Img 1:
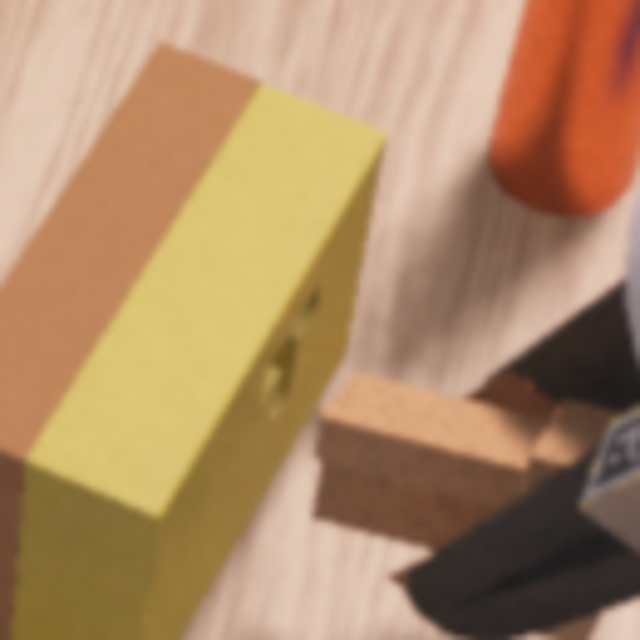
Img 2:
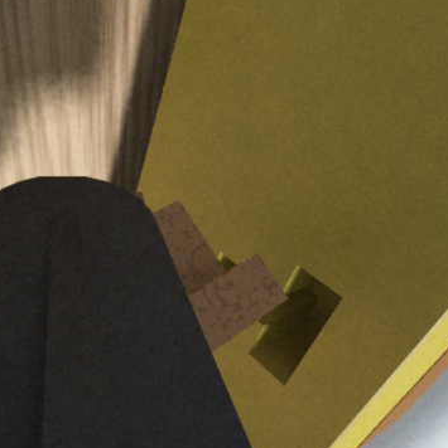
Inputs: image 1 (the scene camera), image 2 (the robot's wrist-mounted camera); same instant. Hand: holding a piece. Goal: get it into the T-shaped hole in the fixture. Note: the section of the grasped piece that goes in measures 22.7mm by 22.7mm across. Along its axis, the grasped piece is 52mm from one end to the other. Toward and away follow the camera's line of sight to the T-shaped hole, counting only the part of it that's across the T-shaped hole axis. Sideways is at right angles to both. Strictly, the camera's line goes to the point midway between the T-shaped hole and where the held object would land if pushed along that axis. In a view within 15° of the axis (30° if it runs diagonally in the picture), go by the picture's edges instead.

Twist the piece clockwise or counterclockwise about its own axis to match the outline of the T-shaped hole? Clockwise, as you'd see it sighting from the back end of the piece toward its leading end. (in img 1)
counterclockwise
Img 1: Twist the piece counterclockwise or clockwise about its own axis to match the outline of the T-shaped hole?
counterclockwise
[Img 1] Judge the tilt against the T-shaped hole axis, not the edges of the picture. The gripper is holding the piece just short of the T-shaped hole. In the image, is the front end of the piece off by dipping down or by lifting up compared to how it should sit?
down
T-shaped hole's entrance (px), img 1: (288, 365)
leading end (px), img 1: (326, 453)
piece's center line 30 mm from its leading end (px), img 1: (495, 498)
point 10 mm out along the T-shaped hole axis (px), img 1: (341, 387)
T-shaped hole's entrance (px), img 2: (259, 302)
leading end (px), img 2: (204, 261)
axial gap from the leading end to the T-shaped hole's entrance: 12 mm
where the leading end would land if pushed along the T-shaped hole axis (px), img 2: (249, 244)
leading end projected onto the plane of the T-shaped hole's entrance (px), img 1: (262, 426)
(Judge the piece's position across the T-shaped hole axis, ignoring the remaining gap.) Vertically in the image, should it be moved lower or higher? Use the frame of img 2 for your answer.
Lower
